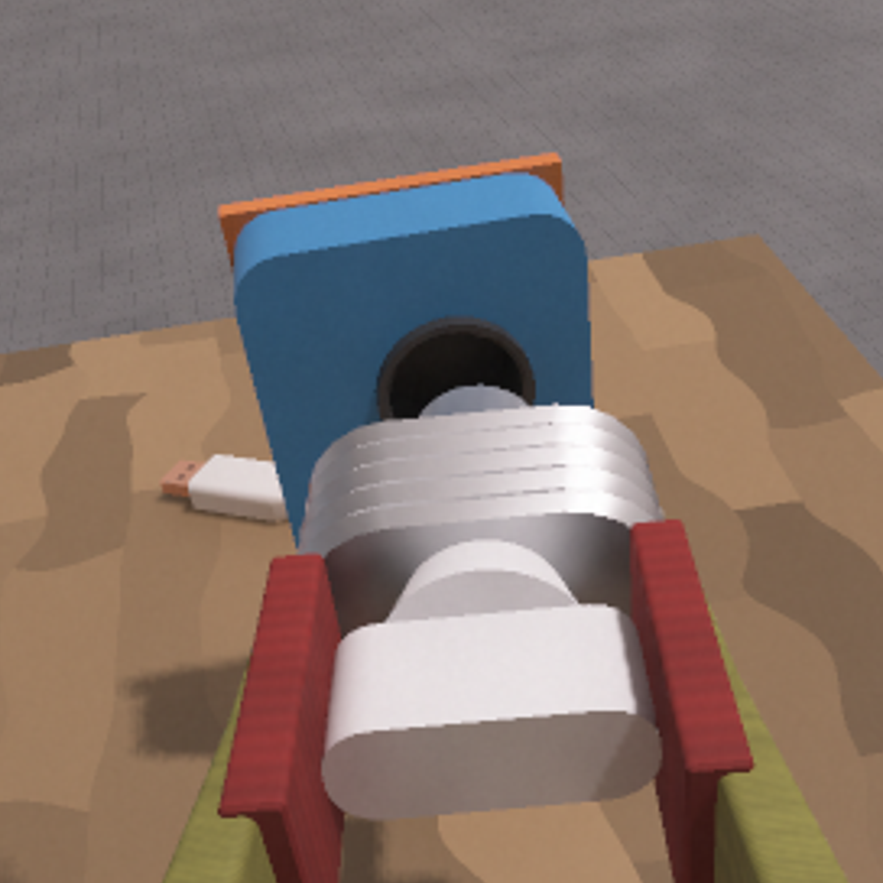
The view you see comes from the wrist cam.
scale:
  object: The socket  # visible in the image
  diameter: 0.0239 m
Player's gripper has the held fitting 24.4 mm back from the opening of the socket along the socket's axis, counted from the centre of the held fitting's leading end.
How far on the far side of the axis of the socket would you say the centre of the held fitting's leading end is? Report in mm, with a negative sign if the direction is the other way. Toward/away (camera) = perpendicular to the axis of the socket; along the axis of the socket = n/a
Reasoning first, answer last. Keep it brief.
Leading end at [477, 442], socket at [457, 397]
Gap along the axis ≈ 24.4 mm
Pushed straight in, it lands at [454, 368]
Its miss has a component of 29.0 px towards the camera
Scale that way ≈ 4.98 px/mm
Offset = 29.0 / 4.98 = 5.8 mm
=> -5.8
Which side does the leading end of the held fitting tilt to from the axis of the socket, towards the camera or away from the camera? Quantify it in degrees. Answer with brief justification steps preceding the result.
Leading end at [477, 442]
50 mm back along its center line: [486, 646]
If it were straight, that would be at [545, 654]
The difference has a component of 22.2 px towards the camera
At about 5.84 px/mm, that's 22.2 / 5.84 = 3.8 mm
Its tail end leans asin(3.8 / 50) = 4° that way, so its leading end points away from the camera
=> Away, 4 deg
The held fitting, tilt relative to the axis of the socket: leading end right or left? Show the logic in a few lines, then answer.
Leading end at [477, 442]
50 mm back along its center line: [486, 646]
If it were straight, that would be at [545, 654]
The difference has a component of 53.3 px left
At about 8.09 px/mm, that's 53.3 / 8.09 = 6.6 mm
Its tail end leans asin(6.6 / 50) = 8° that way, so its leading end points right
=> Right
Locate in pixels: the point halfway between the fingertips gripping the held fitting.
[485, 617]
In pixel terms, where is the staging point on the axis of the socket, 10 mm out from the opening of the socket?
[466, 426]
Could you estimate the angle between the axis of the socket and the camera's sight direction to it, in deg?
31 deg
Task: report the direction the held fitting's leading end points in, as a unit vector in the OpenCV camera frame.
[-0.04, -0.60, 0.80]
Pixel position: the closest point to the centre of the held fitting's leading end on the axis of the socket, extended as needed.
[480, 473]
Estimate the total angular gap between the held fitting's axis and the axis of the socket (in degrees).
9 deg
